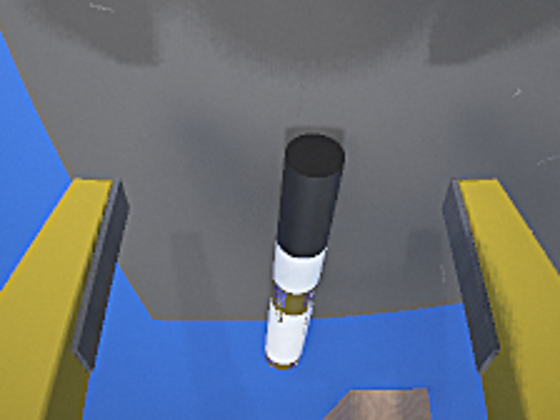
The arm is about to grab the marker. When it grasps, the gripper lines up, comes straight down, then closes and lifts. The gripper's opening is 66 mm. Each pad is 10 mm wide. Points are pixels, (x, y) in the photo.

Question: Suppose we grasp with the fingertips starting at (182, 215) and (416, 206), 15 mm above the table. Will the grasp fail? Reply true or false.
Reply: true
